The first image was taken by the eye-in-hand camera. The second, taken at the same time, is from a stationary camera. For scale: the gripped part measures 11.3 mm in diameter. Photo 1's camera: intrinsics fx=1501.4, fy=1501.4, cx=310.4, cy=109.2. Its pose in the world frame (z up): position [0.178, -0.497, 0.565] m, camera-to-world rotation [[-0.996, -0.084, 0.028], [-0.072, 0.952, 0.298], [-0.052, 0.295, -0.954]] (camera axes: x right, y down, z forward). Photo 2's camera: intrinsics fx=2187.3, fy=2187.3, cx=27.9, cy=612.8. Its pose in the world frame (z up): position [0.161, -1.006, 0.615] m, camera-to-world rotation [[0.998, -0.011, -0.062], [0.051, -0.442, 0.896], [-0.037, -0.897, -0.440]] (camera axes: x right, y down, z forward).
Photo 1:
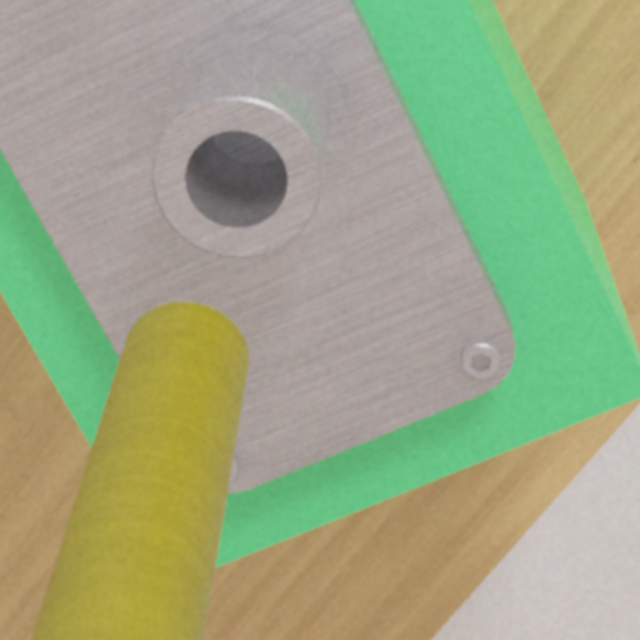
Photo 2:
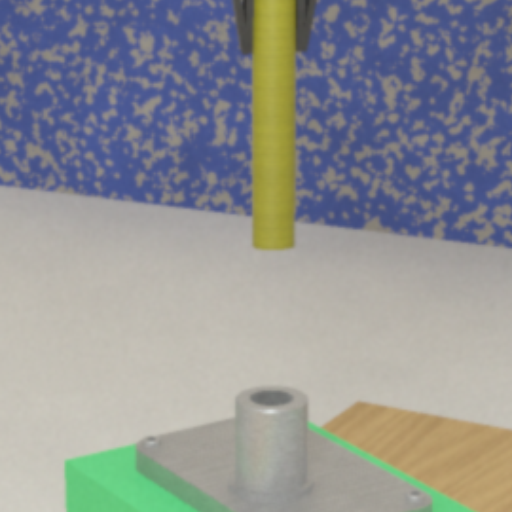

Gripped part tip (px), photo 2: (273, 246)
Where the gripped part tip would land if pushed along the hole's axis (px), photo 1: (234, 191)
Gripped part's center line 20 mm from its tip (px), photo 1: (153, 492)
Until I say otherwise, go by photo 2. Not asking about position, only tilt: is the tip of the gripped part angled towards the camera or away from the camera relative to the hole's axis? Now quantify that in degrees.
4.8 degrees towards
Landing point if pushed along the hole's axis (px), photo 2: (272, 396)
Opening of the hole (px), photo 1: (236, 179)
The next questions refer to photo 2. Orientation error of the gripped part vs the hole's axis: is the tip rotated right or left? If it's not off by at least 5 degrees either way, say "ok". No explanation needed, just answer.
ok
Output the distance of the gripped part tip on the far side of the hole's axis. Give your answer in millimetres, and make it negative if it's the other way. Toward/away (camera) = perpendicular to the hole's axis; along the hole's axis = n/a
2
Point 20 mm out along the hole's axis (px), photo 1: (217, 245)
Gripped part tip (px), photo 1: (186, 356)
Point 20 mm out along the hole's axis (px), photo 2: (272, 328)
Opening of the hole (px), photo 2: (271, 397)
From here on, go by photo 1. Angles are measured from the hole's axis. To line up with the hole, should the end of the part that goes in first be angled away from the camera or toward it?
away
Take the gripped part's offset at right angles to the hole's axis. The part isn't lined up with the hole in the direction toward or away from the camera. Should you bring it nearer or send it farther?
Nearer
